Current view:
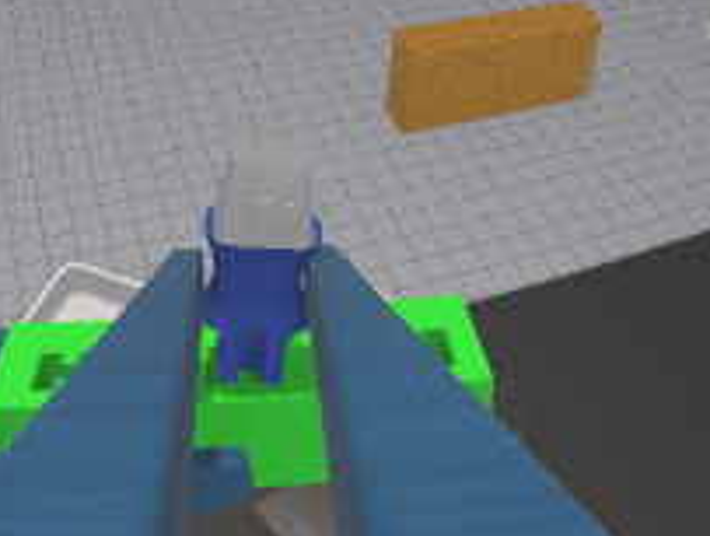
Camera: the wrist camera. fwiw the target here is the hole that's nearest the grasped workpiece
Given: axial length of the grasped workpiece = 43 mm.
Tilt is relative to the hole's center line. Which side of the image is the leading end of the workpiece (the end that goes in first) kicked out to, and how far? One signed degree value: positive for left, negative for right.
9°
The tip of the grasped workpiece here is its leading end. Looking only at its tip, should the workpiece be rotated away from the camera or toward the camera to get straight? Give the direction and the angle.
Toward the camera, 3°
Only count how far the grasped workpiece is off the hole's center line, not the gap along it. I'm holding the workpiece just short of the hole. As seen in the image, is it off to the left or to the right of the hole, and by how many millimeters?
To the right, 1.4 mm
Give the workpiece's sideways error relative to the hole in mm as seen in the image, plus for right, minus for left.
+1.4 mm
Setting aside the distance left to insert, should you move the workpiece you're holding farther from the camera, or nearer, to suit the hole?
Farther
